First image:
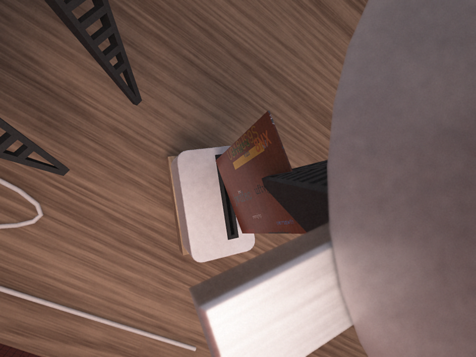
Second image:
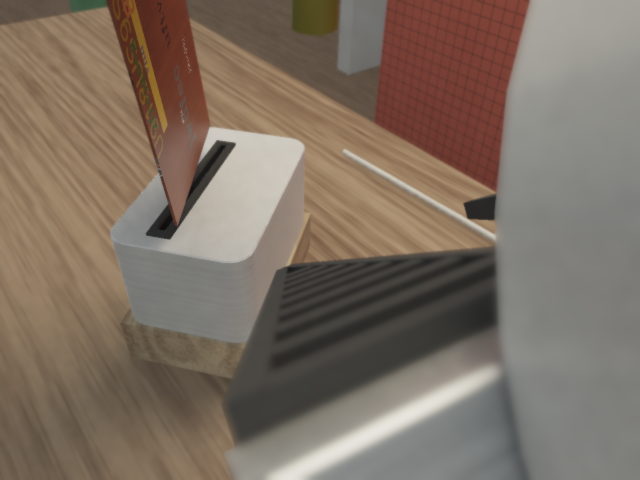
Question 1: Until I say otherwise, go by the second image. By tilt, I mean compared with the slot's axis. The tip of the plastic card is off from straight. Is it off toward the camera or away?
away

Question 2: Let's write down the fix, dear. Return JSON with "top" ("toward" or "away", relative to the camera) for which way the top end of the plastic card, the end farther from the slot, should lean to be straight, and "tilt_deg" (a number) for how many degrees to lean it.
{"top": "away", "tilt_deg": 6.6}

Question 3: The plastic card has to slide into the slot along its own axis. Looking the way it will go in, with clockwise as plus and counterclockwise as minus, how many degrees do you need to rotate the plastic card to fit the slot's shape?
+9.7°

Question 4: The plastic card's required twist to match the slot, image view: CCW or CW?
CW

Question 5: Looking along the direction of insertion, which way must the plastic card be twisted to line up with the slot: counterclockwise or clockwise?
clockwise

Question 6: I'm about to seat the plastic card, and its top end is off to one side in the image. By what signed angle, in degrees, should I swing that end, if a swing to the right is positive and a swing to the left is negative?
4.4°

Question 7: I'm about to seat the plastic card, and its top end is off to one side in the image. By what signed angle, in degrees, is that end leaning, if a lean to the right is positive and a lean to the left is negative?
-4.4°

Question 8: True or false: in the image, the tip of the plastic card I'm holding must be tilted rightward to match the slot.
False
